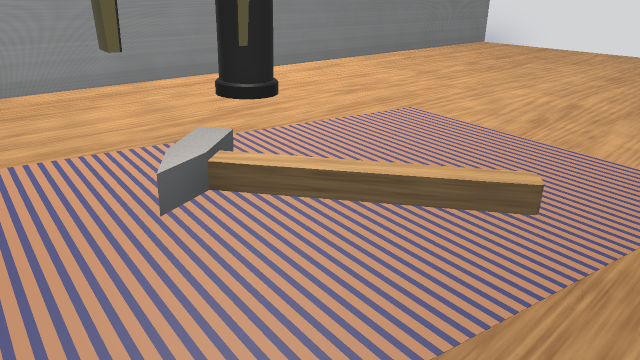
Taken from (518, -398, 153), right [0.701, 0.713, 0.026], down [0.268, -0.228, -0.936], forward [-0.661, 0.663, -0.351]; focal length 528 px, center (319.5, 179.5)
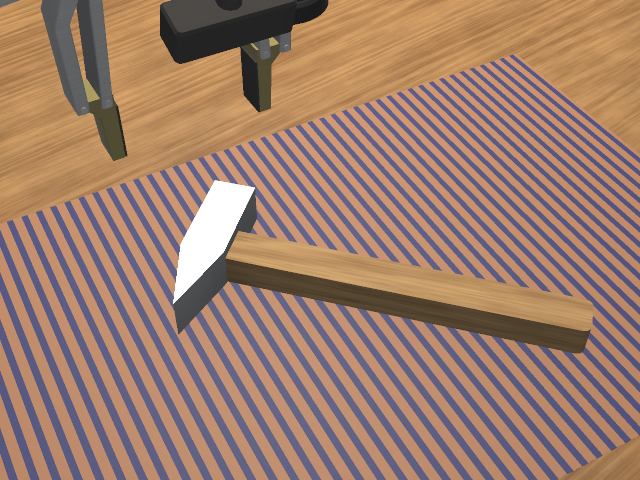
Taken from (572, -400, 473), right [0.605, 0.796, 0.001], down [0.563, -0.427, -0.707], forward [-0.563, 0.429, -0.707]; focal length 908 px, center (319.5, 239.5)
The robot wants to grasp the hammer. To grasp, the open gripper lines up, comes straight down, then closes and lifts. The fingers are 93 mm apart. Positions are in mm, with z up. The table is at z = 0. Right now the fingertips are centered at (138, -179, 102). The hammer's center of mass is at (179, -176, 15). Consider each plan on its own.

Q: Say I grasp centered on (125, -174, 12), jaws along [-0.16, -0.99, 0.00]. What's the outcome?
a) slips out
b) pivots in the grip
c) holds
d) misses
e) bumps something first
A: a

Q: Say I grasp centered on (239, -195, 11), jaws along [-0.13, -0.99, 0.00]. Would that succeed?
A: No.
